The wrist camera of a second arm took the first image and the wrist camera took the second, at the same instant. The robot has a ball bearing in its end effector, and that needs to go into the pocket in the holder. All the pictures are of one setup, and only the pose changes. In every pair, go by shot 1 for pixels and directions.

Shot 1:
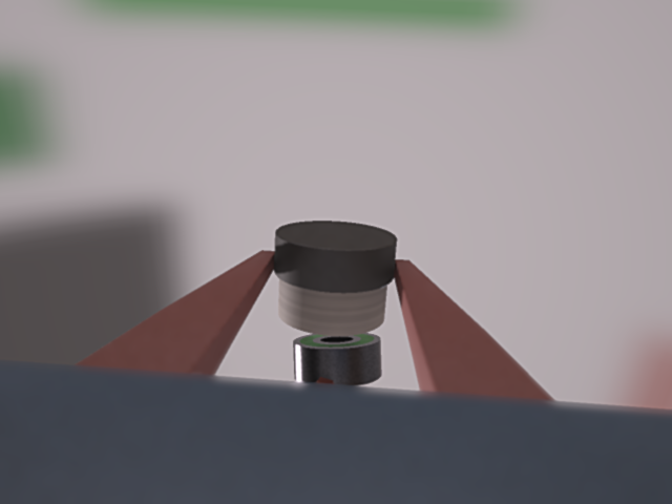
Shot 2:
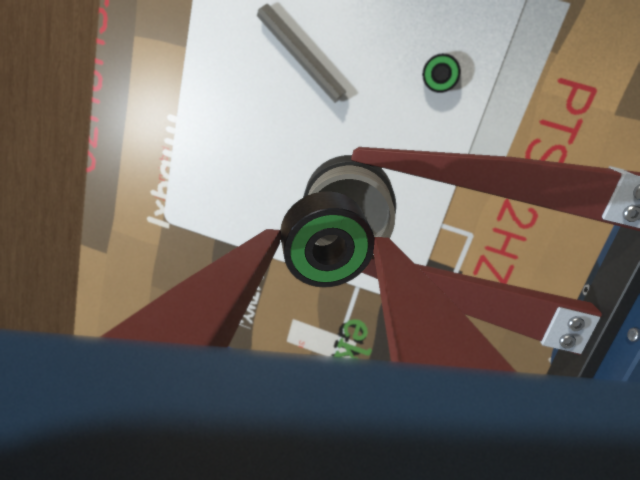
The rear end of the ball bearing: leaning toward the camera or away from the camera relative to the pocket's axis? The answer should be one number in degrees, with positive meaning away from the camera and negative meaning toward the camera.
-14
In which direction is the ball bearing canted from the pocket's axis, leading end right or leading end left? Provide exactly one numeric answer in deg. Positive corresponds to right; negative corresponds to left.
-6
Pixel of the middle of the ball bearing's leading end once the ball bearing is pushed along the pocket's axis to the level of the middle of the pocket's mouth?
[339, 304]

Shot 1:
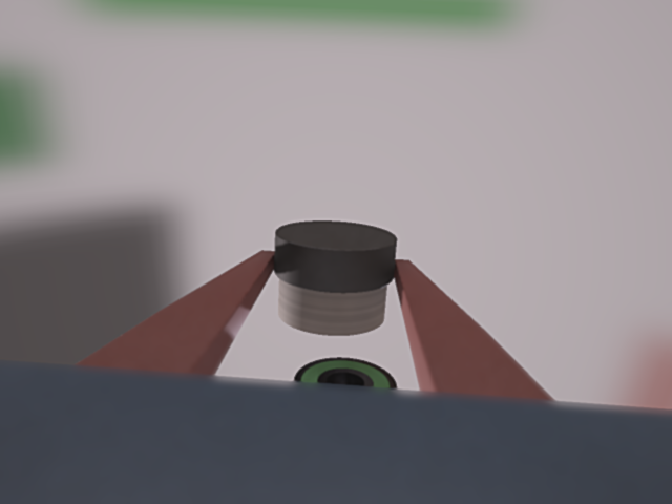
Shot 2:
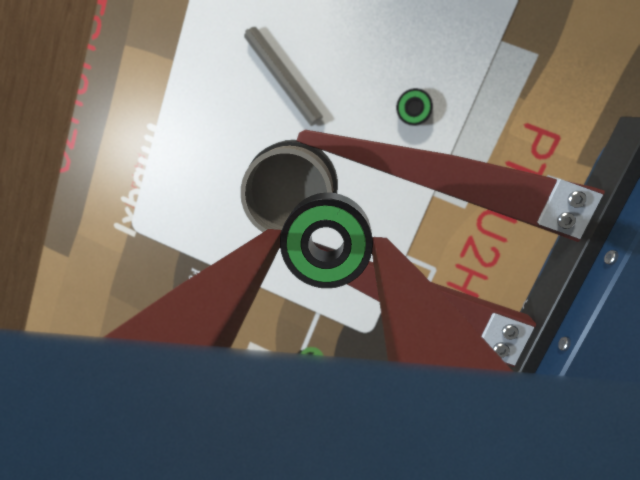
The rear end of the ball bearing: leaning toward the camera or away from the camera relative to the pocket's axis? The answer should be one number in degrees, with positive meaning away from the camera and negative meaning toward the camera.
1
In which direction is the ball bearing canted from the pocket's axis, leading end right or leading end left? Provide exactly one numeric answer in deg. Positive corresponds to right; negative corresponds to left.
0
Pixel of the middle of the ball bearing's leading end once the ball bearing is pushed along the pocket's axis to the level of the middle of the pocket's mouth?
[348, 340]
